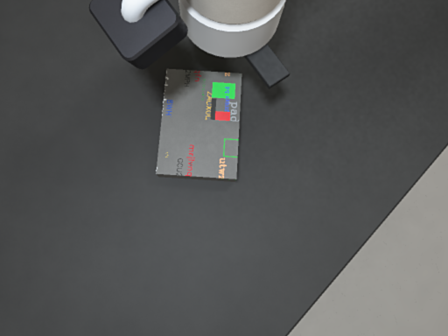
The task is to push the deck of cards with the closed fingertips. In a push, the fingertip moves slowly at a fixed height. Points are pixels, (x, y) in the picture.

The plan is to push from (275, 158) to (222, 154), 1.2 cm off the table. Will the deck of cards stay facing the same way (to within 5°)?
No

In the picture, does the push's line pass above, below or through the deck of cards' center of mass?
Below it

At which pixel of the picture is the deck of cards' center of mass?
(200, 124)

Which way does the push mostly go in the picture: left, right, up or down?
left
